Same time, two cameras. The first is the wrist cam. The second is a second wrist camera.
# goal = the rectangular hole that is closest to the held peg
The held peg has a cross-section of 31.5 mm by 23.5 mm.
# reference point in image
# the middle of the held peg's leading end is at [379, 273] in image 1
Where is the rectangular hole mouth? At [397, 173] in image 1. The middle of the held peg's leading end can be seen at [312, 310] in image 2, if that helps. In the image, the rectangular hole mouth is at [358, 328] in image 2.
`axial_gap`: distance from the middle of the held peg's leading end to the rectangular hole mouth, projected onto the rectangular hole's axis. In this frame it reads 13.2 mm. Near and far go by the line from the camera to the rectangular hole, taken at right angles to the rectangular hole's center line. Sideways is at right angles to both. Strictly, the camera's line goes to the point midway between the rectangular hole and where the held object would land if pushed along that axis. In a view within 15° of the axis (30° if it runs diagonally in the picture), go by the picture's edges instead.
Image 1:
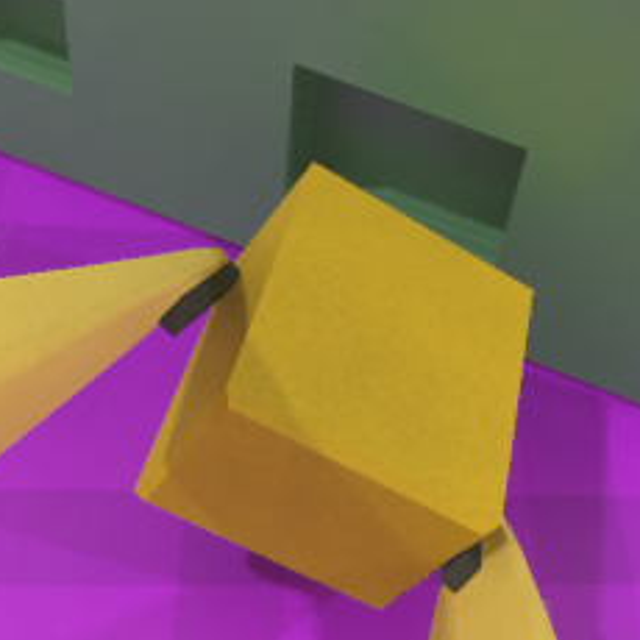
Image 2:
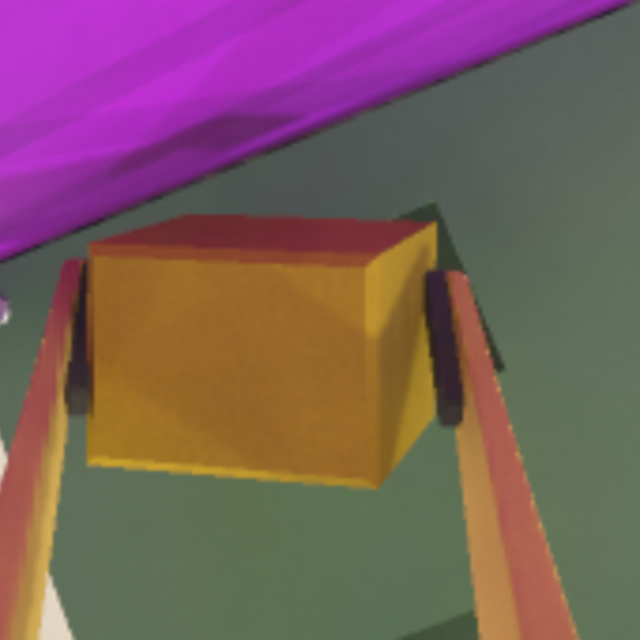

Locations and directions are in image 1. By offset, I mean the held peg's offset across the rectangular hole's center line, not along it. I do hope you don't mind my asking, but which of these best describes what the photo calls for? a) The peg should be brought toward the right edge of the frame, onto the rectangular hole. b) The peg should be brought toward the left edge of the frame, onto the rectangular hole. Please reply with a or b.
b

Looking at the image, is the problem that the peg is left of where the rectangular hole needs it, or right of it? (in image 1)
It's right of it.

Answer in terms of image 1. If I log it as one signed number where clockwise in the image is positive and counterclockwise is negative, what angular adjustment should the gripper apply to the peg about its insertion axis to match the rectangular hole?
-23°

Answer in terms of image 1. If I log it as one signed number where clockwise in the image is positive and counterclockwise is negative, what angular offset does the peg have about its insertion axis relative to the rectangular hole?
23°

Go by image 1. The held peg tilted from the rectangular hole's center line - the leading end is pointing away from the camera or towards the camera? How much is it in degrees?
away, 5°

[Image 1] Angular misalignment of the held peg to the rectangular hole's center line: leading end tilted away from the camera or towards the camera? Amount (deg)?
away, 5°

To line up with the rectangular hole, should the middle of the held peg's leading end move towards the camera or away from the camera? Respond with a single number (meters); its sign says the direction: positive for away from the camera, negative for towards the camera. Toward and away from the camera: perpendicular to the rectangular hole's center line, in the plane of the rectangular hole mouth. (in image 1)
-0.004

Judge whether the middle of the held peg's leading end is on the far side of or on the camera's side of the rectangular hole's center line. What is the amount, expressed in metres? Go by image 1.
far side, 0.004 m

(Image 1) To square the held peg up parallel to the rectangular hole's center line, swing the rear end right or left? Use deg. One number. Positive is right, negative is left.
-10

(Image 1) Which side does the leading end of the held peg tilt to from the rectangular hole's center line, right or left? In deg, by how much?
left, 10°
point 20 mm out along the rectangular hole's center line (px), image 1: [334, 275]
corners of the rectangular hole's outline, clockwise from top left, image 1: [293, 63], [528, 149], [492, 275], [283, 195]
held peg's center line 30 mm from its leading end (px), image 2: [242, 354]
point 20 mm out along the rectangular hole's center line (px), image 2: [349, 338]
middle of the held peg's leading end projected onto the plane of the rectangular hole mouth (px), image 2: [320, 306]
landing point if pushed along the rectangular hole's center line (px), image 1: [417, 207]

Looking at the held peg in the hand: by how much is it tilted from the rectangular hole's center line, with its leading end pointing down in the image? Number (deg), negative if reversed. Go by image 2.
-6

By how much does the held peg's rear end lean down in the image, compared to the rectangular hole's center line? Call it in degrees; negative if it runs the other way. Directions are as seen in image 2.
+6
